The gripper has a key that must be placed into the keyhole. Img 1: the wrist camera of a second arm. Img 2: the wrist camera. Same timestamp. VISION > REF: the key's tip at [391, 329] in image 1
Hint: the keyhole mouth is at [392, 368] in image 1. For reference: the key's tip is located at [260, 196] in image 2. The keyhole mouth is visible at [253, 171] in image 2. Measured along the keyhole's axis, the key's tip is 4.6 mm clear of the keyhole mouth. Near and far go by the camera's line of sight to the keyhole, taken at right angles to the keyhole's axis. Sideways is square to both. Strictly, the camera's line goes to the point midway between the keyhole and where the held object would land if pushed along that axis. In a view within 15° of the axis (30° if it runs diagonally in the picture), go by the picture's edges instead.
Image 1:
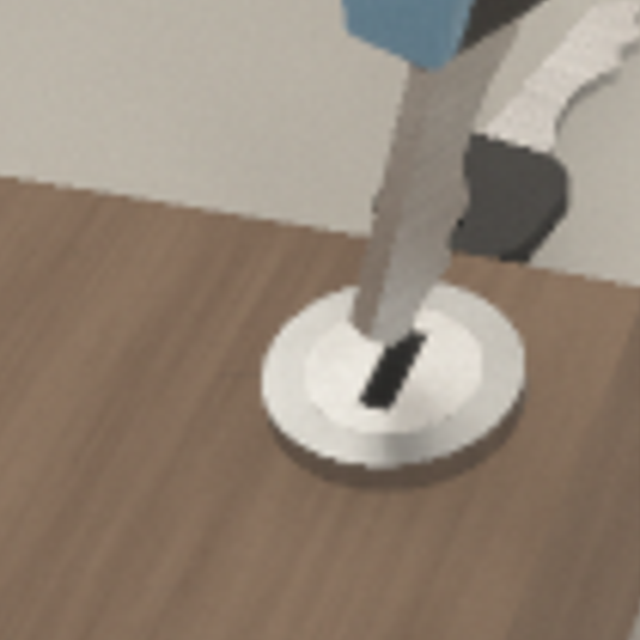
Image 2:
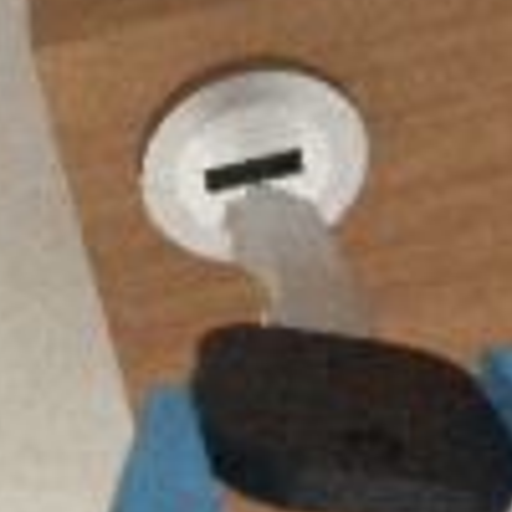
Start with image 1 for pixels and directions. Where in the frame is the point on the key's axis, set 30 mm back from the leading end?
[461, 62]
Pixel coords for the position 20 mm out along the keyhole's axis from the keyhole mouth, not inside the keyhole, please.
[371, 183]
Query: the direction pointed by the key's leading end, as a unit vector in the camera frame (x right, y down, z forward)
[-0.22, 0.53, 0.82]
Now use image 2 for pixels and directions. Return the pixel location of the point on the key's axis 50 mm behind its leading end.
[365, 464]
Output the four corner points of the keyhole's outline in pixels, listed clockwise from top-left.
[202, 169], [301, 146], [304, 172], [207, 195]
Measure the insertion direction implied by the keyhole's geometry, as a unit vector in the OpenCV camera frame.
[-0.01, -0.70, 0.71]
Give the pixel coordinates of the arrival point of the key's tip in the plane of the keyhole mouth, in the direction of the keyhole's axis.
[253, 169]
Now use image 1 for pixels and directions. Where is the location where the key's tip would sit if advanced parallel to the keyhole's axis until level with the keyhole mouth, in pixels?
[395, 369]
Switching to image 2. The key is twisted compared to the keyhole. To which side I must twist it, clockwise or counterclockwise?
Counterclockwise
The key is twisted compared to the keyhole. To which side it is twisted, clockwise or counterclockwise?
Clockwise
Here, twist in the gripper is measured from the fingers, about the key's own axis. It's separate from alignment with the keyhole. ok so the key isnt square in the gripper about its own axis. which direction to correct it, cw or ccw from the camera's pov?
ccw
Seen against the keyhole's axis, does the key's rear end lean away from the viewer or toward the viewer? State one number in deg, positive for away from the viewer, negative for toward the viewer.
-15
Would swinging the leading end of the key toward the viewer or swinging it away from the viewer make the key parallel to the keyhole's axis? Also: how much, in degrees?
toward, 15 deg
